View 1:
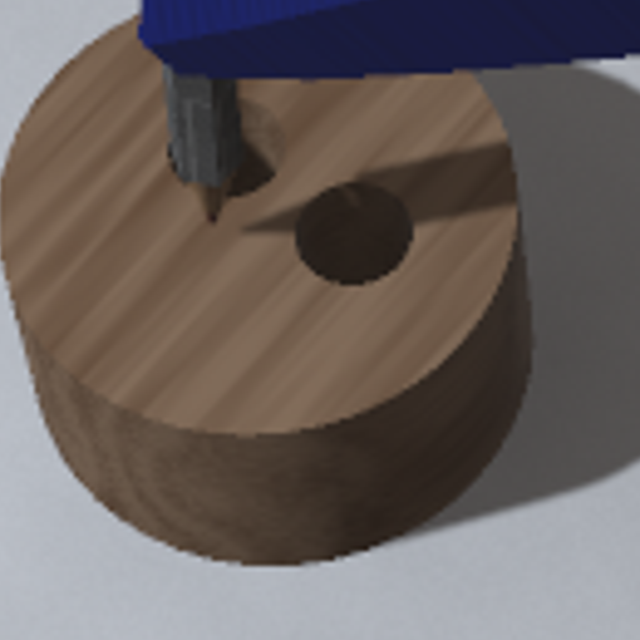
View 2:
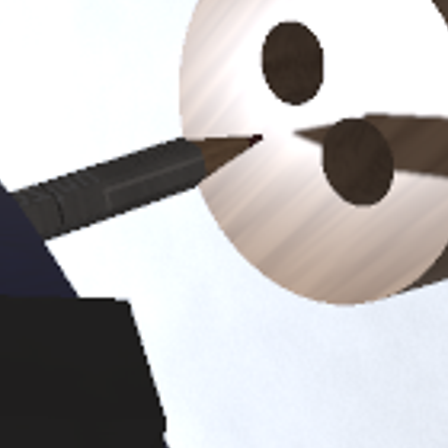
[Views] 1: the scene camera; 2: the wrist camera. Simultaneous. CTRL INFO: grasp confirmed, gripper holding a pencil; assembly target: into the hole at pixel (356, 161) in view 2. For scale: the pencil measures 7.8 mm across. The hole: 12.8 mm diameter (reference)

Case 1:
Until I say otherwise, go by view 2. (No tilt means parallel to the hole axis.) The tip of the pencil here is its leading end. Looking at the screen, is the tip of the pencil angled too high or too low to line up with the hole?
Too high
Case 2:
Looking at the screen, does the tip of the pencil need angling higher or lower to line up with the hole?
Lower
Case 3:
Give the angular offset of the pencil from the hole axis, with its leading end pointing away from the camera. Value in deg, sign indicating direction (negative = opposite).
1
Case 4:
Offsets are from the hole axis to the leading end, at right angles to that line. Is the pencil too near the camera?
No
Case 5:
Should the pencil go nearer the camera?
Yes
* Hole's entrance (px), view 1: (353, 233)
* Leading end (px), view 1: (212, 221)
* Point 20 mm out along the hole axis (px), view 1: (337, 131)
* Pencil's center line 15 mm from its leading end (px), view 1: (207, 155)
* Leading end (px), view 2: (261, 137)
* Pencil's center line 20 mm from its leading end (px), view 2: (162, 171)
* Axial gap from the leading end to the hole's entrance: 3.7 mm
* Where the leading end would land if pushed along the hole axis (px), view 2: (279, 133)
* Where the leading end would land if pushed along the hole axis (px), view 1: (216, 239)
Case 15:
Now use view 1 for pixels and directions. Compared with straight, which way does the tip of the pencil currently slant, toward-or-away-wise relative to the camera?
Away from the camera
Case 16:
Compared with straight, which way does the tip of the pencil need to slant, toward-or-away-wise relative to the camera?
Toward the camera
